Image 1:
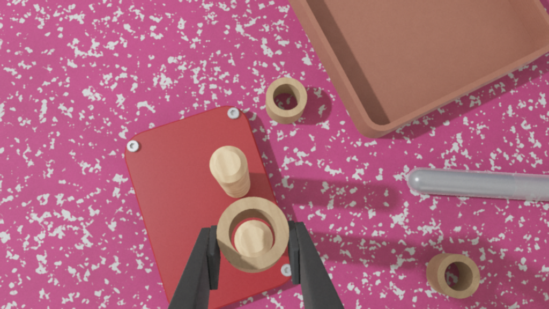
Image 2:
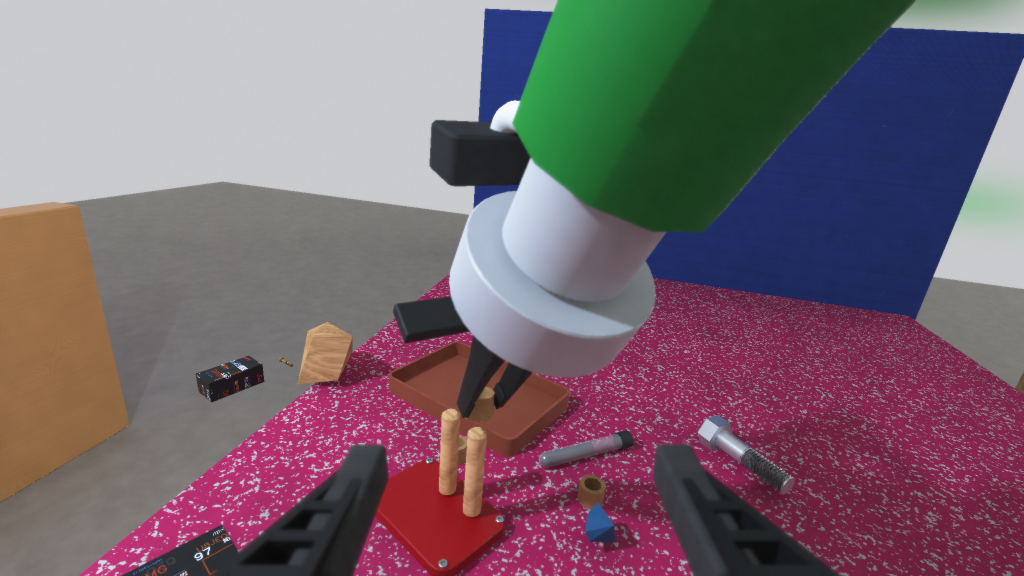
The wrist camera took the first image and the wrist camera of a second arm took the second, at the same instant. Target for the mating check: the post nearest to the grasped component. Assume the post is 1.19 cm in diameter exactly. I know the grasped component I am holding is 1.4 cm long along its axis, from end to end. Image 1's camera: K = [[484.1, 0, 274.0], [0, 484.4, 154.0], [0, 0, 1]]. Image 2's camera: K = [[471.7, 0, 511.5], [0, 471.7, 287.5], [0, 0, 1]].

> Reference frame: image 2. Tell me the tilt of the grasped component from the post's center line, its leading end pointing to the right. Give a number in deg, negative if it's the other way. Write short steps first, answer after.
Leading end at (478, 414)
10 mm back along its center line: (478, 399)
If it were straight, that would be at (479, 400)
The difference has a component of 0.8 px to the left
At about 1.68 px/mm, that's 0.8 / 1.68 = 0.5 mm
Its tail end leans asin(0.5 / 10) = 3° that way, so its leading end points to the right
Answer: 3
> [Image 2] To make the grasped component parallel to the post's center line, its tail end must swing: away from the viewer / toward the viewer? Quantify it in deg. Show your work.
If it were straight, the grasped component would be seen about 55° from end-on
It's seen about 61° from end-on
Its tail end leans 61 - 55 = 6° away from the viewer, so its leading end points toward the viewer
Answer: toward, 6°
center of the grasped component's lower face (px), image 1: (253, 239)
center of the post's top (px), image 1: (253, 239)
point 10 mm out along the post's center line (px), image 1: (253, 239)
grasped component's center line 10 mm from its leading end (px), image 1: (253, 234)
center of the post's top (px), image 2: (477, 430)
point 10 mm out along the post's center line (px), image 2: (478, 417)
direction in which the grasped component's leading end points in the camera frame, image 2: [-0.03, 0.97, 0.23]
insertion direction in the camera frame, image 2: [-0.09, 0.94, 0.34]
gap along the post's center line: 11.7 mm
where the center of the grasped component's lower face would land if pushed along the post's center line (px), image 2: (477, 430)
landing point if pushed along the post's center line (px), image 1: (253, 239)
